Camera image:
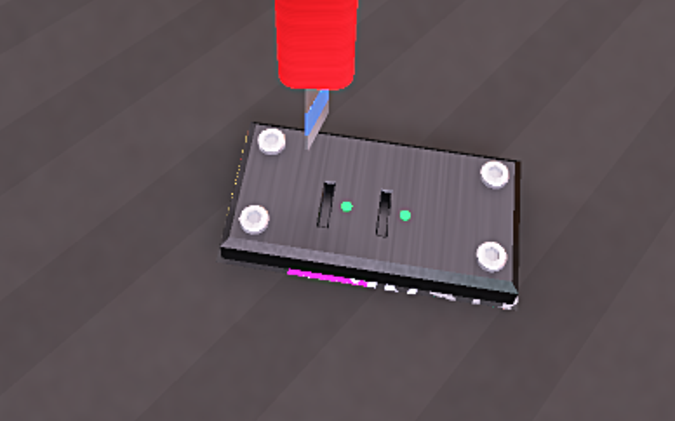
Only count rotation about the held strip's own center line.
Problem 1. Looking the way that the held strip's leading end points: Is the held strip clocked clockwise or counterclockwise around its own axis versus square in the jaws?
clockwise
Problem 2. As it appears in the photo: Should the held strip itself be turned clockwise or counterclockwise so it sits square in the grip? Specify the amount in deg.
counterclockwise, 22.2°
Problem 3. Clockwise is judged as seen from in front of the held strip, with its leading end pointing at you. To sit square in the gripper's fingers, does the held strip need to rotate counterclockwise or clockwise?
clockwise
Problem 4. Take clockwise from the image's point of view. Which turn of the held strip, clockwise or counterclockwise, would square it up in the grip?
counterclockwise
